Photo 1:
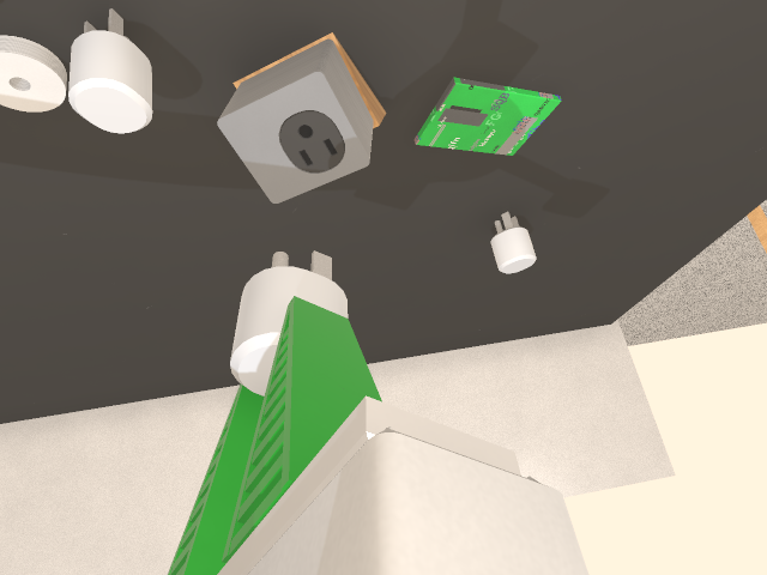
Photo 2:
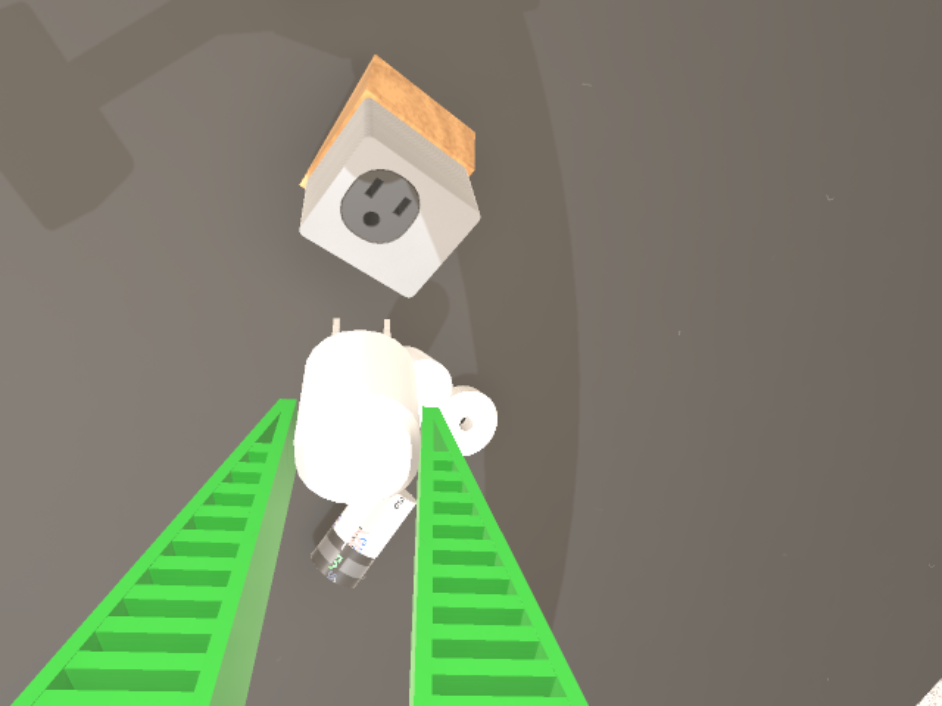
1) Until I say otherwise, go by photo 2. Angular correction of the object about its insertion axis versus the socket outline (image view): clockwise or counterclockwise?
clockwise

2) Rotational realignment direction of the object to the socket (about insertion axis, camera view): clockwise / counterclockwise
clockwise

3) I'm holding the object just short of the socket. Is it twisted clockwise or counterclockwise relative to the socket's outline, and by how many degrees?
Counterclockwise, 34 degrees.

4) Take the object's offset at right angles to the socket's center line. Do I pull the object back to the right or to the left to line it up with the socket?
right

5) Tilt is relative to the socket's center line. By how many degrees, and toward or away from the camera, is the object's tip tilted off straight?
6 degrees, away from the camera.

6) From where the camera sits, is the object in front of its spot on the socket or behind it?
in front
